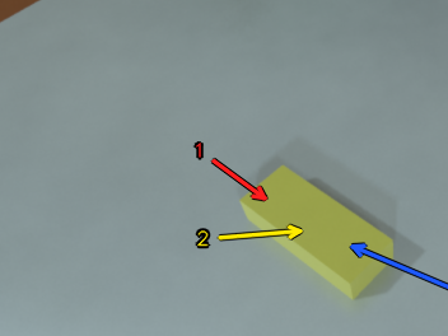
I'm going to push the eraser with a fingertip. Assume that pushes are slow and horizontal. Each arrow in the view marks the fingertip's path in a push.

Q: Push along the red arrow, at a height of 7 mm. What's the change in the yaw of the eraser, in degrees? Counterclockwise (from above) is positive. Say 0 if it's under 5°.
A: 0
